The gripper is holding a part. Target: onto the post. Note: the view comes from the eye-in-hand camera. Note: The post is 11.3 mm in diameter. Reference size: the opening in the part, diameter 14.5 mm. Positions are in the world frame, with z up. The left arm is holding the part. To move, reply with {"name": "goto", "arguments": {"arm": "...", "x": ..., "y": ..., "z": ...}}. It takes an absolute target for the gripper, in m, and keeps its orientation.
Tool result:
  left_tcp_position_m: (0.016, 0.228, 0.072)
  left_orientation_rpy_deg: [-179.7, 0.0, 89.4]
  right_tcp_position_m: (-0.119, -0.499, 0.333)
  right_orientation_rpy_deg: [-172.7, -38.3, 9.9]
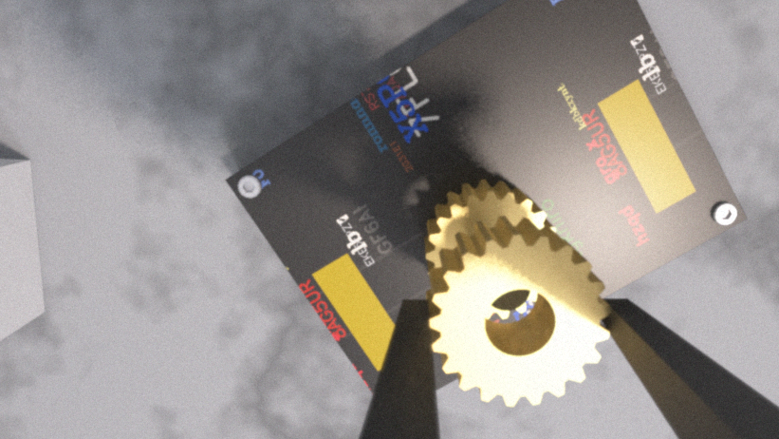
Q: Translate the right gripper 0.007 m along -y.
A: {"name": "goto", "arguments": {"arm": "right", "x": -0.119, "y": -0.506, "z": 0.333}}
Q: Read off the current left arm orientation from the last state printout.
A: [-179.7, 0.0, 89.4]
